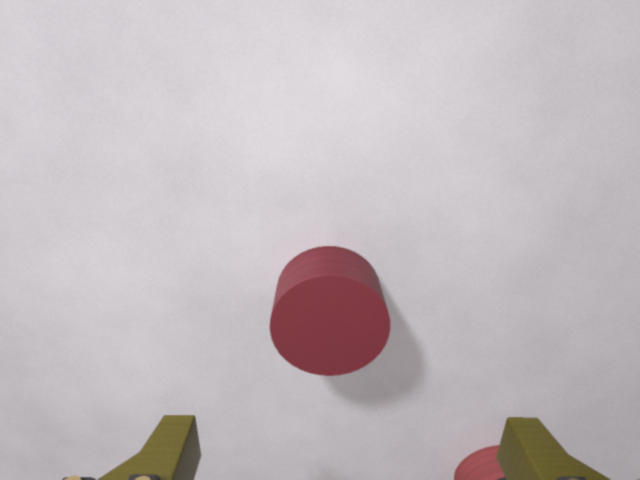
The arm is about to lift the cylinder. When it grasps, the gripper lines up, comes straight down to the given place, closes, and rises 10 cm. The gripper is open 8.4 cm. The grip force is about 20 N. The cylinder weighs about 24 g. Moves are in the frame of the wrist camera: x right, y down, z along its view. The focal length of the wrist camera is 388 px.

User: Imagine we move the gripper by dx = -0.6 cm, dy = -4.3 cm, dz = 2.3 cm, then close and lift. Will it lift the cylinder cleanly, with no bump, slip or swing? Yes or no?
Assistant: Yes

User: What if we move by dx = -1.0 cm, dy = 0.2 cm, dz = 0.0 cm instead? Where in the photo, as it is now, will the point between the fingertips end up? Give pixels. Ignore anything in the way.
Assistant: [313, 443]
